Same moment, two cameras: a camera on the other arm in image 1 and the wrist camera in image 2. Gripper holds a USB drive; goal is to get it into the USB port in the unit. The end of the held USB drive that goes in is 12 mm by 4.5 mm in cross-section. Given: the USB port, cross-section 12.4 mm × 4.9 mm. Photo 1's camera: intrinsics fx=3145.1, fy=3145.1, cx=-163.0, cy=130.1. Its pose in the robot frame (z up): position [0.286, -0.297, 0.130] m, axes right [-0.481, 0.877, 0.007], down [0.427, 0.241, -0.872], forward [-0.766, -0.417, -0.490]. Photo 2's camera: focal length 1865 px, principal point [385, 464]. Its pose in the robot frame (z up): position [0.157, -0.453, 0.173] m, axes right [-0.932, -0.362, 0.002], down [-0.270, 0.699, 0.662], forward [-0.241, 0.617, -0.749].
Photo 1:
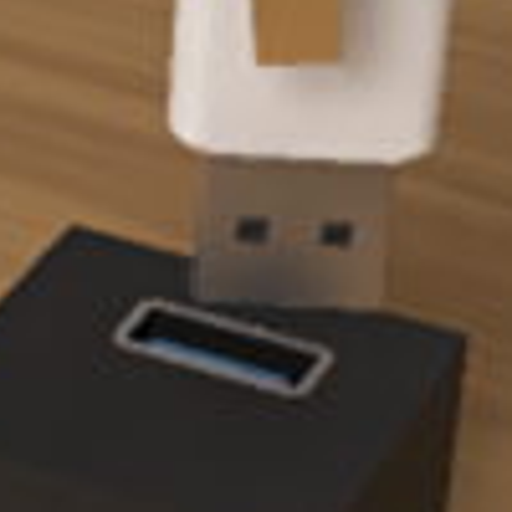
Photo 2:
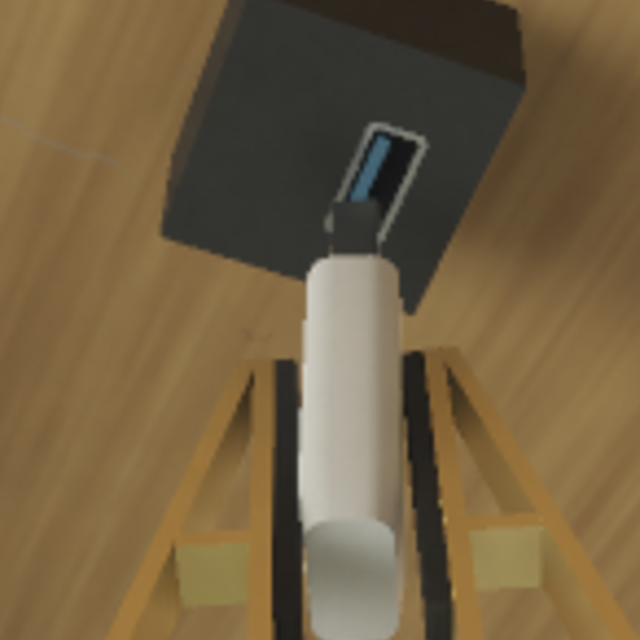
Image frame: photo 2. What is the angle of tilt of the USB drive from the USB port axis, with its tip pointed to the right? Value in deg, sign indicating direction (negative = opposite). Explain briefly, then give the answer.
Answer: Tip at [357, 250]
30 mm back along its center line: [354, 451]
If it were straight, that would be at [354, 451]
The difference has a component of 0.0 px to the right
At about 11.61 px/mm, that's 0.0 / 11.61 = 0.0 mm
Its tail end leans asin(0.0 / 30) = 0° that way
So: 0
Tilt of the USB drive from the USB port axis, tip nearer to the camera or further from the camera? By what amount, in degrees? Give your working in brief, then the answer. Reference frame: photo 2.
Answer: If it were straight, the USB drive would be seen about 35° from end-on
It's seen about 35° from end-on
Its tail end leans 35 - 35 = 0°
So: 0°
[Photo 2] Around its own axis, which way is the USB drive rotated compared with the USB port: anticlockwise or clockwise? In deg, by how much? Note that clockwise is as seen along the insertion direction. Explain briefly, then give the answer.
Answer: Across its tip, its midline runs from [334, 251] to [380, 249]
Matched to the USB port, that would run from [335, 243] to [378, 257]
So it's rolled about 23° anticlockwise
So: 23° anticlockwise
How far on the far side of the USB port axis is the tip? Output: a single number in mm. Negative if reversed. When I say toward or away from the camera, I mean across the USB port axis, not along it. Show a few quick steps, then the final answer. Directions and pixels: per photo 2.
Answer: Photo 2: tip at [357, 250], USB port at [375, 185]
Photo 1: tip at [286, 289], USB port at [222, 347]
Let g be the gap along the axis, d the offset away from photo 2's camera, and s the offset to the right in photo 2
s ≈ -1.7 mm
In photo 2 it looks 6.4 mm out along the axis: 0.54 g + 0.84 d + 0.01 s = 6.4
In photo 1 it looks 4.0 mm out along the axis: 0.84 g + 0.54 s = 4.0
Solving: g = 5.9 mm, d = 3.9 mm
So: +3.9
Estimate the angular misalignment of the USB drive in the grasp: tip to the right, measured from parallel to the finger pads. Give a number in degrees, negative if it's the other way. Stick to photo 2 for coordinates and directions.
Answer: +3
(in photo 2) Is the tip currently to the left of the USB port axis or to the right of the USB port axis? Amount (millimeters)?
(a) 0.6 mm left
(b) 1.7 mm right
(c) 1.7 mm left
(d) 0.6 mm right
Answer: c
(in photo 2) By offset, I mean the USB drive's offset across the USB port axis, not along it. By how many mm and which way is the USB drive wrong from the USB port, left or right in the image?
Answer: 1.7 mm left
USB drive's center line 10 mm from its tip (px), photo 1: [298, 155]
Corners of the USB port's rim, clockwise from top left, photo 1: [151, 305], [324, 354], [296, 391], [121, 339]
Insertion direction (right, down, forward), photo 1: [-0.01, 0.87, 0.49]
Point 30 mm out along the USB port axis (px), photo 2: [374, 374]
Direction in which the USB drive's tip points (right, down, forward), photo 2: [0.00, -0.66, 0.75]
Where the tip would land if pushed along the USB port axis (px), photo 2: [358, 216]
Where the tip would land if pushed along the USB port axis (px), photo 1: [279, 366]
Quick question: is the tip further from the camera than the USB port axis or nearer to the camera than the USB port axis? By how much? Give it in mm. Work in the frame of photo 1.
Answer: 1.7 mm nearer
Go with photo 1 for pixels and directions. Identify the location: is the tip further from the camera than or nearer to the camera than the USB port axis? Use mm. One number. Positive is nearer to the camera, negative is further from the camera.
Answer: +1.7
